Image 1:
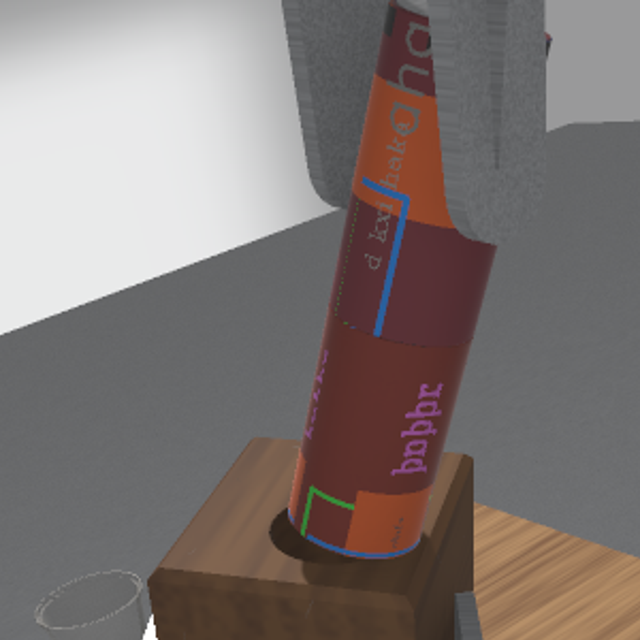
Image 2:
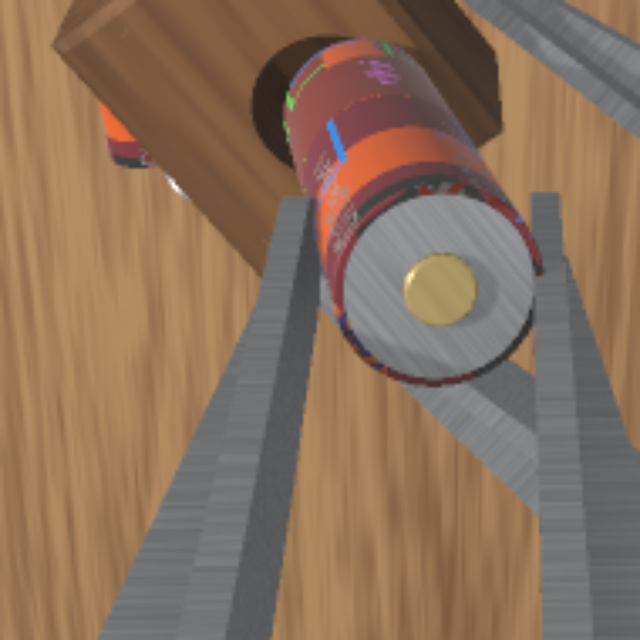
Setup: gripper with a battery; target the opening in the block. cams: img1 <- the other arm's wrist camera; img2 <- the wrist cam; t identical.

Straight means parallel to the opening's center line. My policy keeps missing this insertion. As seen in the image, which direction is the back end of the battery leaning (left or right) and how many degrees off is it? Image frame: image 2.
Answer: Right, 7 degrees
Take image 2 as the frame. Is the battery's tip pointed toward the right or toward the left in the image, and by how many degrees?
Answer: Toward the left, 7°
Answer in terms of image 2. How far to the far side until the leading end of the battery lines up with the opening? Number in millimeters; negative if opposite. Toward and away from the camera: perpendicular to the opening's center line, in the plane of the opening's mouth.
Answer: +0.6
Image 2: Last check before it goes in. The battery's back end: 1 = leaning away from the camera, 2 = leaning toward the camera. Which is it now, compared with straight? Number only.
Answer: 2
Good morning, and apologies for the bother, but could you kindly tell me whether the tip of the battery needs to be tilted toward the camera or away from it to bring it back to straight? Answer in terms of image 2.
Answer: Toward
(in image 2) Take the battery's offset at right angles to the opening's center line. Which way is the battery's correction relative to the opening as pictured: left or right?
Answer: Left
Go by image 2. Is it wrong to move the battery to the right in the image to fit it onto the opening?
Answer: Yes
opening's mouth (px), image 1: [337, 527]
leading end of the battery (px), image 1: [354, 524]
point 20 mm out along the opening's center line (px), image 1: [328, 395]
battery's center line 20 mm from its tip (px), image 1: [385, 390]
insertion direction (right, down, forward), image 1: [0.05, 0.86, 0.51]
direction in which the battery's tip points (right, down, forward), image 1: [-0.19, 0.85, 0.49]
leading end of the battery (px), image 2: [361, 114]
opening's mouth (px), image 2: [329, 107]
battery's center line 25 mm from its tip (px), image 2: [385, 167]
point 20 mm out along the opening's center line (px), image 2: [320, 183]
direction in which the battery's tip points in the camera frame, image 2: [-0.14, -0.20, 0.97]
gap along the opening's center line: 2.2 mm
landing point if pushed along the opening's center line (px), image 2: [361, 106]
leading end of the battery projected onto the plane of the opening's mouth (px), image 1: [355, 537]
